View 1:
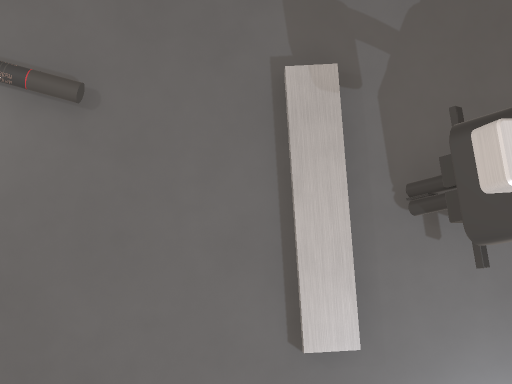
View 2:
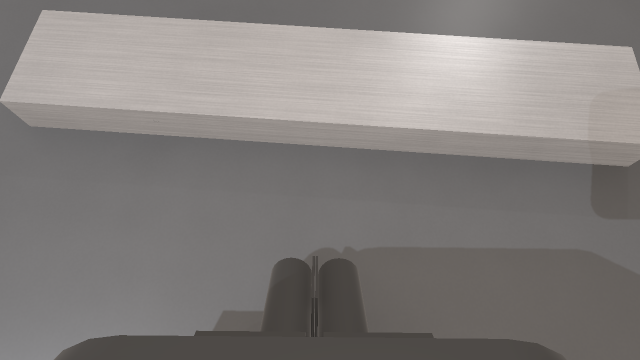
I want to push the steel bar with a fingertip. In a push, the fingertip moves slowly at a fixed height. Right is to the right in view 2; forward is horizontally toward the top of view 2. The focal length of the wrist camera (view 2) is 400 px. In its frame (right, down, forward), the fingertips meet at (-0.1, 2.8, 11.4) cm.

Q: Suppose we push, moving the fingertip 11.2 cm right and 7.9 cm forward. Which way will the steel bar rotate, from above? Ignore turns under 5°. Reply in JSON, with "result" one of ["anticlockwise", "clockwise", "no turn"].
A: {"result": "anticlockwise"}

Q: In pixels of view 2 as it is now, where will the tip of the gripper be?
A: (619, 60)

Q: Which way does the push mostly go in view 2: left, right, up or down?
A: right
